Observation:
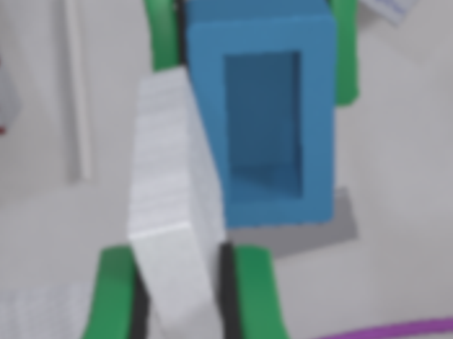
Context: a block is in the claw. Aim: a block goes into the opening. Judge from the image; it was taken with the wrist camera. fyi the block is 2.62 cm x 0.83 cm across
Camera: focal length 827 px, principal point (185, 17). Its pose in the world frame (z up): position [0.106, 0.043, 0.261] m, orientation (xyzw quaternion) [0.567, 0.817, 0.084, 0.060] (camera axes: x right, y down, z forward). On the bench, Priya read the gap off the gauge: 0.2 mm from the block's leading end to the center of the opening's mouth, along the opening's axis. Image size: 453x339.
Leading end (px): (181, 132)
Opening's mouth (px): (264, 130)
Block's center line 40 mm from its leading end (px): (184, 282)
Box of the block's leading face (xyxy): [139, 65, 220, 194]
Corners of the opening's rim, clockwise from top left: (223, 54), (301, 49), (302, 199), (230, 203)
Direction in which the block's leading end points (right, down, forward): [-0.02, -0.40, 0.92]
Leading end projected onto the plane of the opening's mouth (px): (181, 131)
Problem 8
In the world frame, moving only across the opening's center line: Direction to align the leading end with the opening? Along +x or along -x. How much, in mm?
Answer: -x, 5.6 mm
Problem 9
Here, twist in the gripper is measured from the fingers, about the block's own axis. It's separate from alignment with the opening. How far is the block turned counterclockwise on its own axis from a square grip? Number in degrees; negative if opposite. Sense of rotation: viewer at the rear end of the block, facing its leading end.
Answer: 15
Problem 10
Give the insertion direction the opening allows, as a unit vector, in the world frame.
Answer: [-0.18, -0.09, -0.98]
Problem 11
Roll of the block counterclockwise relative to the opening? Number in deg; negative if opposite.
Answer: 11
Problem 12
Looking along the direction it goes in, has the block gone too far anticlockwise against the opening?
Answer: Yes
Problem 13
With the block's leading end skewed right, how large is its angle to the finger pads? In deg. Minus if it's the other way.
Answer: -1
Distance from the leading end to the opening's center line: 15.3 mm
